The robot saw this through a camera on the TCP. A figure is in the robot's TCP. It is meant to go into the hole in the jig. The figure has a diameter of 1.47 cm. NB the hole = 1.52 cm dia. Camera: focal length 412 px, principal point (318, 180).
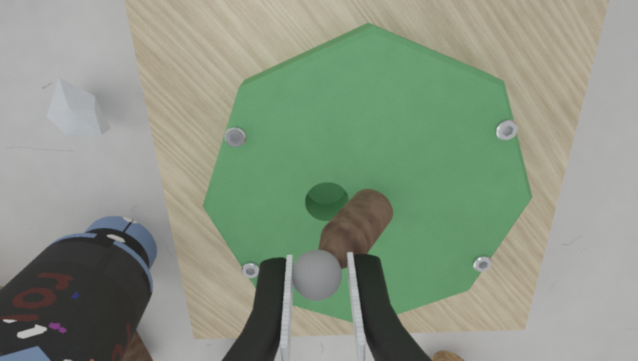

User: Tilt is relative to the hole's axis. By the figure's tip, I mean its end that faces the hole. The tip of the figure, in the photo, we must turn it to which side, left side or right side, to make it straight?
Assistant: left

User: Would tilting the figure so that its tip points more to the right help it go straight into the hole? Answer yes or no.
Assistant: no

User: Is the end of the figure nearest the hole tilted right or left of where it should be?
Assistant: right

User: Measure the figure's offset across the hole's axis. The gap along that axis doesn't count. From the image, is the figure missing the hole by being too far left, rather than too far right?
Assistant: No

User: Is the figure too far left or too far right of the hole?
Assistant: right
